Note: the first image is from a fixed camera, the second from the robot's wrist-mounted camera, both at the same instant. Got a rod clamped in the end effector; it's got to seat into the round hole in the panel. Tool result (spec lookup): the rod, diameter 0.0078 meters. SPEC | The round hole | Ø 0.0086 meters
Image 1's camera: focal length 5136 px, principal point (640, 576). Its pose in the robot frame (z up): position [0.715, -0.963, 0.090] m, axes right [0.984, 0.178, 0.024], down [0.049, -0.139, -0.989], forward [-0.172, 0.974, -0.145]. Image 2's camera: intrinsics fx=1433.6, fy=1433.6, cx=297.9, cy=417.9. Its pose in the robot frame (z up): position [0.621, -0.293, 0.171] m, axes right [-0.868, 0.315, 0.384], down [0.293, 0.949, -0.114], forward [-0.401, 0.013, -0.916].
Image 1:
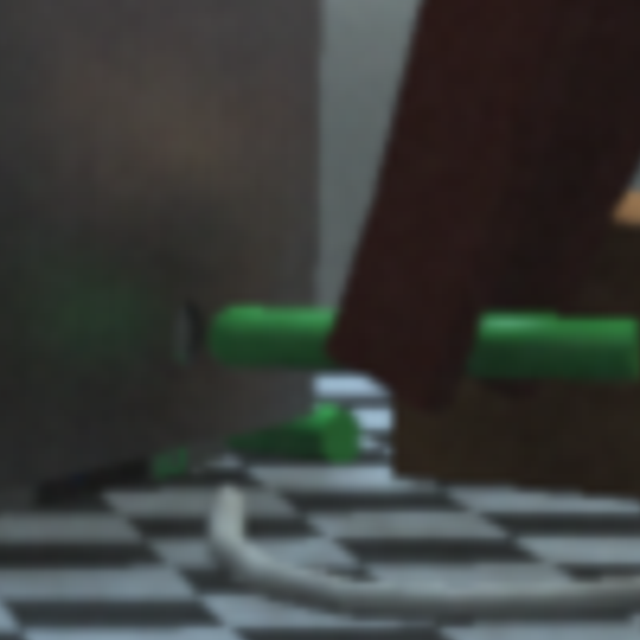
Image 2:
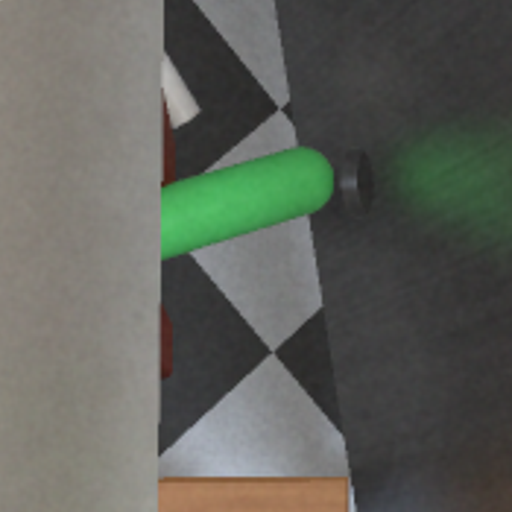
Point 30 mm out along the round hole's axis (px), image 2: (111, 197)
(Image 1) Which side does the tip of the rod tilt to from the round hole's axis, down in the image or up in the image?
Down
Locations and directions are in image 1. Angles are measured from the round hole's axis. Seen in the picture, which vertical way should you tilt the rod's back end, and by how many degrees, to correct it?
Down, 2°
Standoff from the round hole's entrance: 3.5 mm
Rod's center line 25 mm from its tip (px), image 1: (397, 343)
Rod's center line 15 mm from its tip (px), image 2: (215, 206)
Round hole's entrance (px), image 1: (189, 334)
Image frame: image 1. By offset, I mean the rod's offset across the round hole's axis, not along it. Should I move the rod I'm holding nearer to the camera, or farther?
I should move it farther.
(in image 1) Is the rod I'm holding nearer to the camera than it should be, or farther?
It's nearer than it should be.
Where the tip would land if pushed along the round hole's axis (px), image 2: (355, 171)
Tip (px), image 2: (328, 172)
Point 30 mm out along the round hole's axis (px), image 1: (400, 348)
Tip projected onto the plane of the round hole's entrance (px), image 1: (184, 335)
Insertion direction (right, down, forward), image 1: [-0.94, -0.07, 0.34]
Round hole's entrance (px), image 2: (357, 182)
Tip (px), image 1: (209, 337)
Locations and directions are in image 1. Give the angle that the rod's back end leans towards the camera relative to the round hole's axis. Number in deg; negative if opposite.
-12
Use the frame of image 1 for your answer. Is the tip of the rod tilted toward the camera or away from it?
toward
